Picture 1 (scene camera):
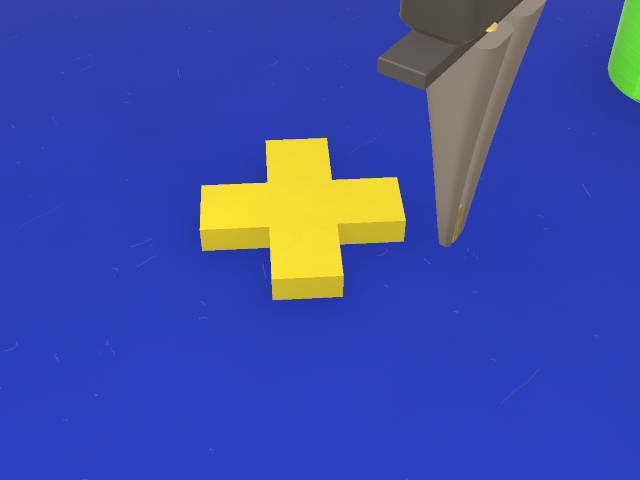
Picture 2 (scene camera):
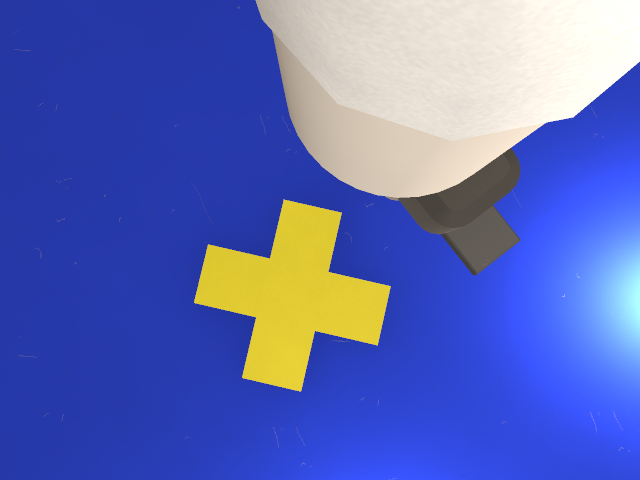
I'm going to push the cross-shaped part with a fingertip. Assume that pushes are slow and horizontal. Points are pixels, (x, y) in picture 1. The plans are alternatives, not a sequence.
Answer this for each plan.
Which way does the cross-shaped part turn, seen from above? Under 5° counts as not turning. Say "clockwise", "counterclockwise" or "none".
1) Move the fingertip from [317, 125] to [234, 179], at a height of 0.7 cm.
counterclockwise
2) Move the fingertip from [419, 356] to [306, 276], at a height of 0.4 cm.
clockwise
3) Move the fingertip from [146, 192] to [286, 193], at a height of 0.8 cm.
clockwise
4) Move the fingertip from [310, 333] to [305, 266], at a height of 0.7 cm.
none
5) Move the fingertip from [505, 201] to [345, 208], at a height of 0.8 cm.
none
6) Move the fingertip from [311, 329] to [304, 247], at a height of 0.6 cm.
none
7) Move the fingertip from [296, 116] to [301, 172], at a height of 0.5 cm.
none
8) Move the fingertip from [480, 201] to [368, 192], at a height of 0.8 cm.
counterclockwise
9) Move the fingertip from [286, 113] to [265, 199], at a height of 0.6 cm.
counterclockwise
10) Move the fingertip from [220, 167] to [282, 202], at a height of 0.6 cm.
none
